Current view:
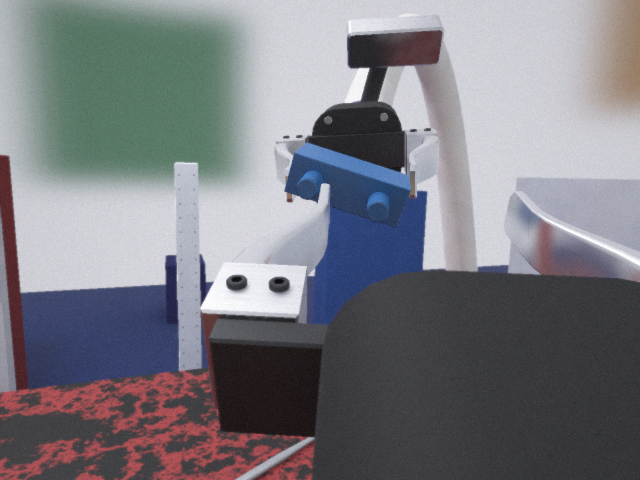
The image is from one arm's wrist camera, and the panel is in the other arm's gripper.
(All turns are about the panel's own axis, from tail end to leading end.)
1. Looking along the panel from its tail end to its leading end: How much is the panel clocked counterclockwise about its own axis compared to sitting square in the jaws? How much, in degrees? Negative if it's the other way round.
+20
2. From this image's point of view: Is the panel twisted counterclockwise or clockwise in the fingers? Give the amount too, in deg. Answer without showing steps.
Clockwise, 20°
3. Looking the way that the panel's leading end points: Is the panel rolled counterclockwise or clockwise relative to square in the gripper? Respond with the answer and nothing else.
Counterclockwise
